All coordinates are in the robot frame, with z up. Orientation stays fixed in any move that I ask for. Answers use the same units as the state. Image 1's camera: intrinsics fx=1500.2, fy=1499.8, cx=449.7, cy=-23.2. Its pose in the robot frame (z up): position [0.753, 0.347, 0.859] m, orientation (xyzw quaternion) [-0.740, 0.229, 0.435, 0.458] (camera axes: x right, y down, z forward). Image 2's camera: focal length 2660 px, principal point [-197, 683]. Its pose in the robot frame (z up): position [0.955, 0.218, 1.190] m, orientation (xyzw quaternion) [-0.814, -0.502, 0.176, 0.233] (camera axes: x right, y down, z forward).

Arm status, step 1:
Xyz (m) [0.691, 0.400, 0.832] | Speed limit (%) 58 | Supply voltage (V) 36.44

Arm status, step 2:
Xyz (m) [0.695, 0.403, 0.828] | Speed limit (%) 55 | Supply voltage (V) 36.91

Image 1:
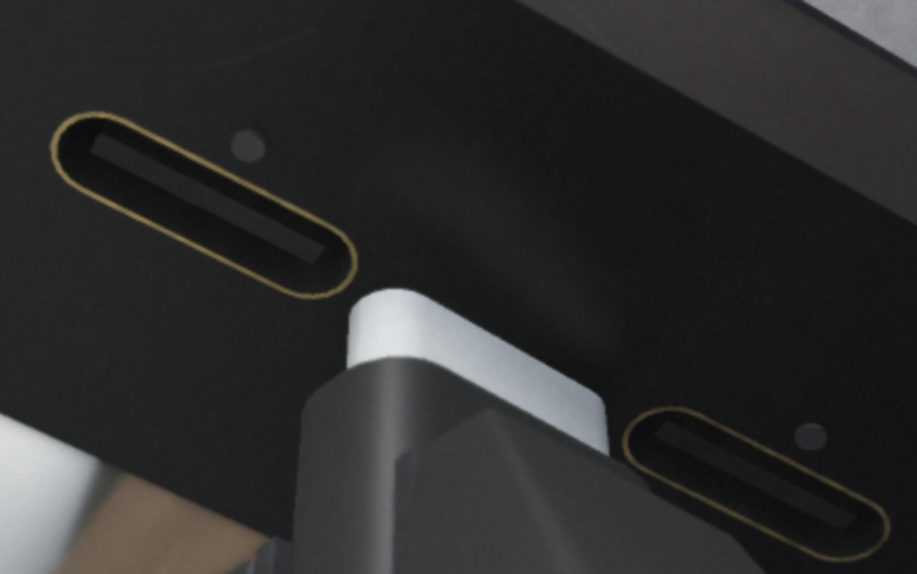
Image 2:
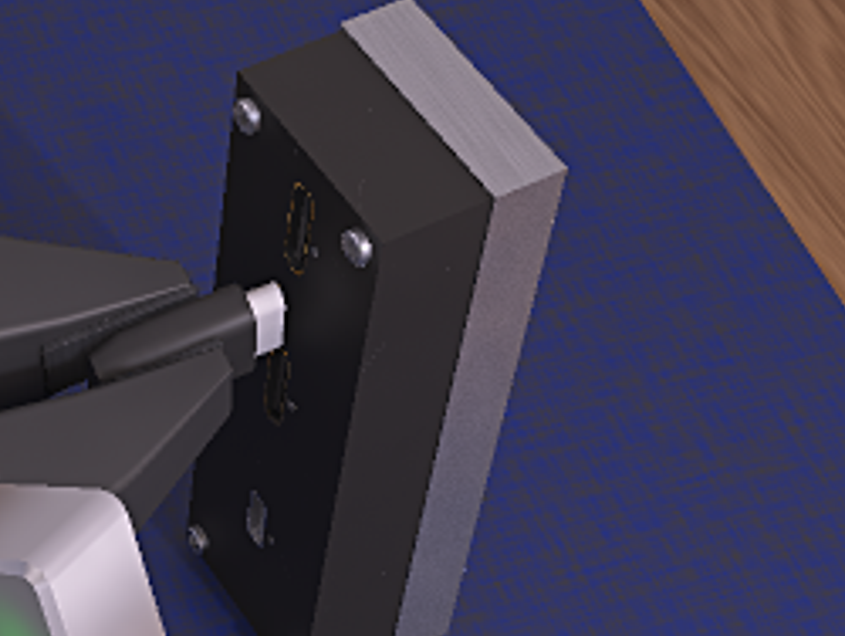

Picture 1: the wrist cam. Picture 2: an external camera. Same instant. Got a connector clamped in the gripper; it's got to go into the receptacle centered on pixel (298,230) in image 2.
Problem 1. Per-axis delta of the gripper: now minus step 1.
[0.004, 0.003, -0.004]
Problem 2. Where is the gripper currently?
[0.695, 0.403, 0.828]
